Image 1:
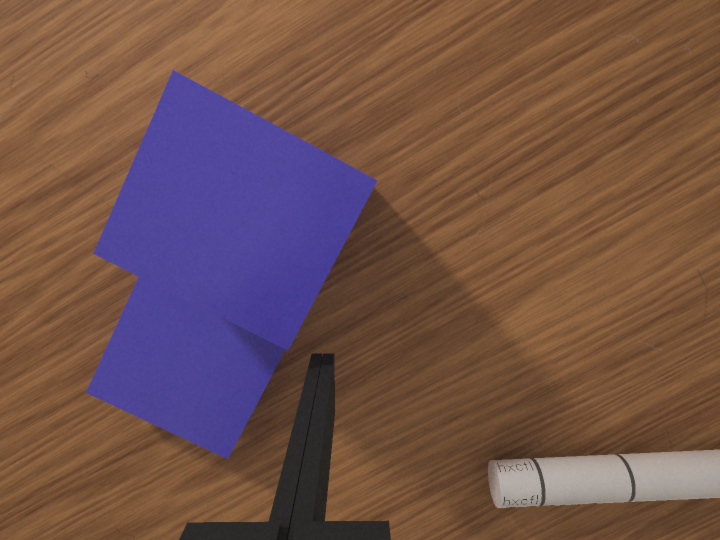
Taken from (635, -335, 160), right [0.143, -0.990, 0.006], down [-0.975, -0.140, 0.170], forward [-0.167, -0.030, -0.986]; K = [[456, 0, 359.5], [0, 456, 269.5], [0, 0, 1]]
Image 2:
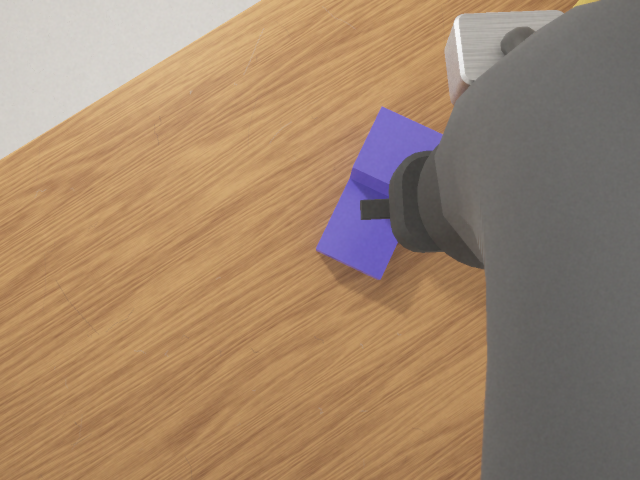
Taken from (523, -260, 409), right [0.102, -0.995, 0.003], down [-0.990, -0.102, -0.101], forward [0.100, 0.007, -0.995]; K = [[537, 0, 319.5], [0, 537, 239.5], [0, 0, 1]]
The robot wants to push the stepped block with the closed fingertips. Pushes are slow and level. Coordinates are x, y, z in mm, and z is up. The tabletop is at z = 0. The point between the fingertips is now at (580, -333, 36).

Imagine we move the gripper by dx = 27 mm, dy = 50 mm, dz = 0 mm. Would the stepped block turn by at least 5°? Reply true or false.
false
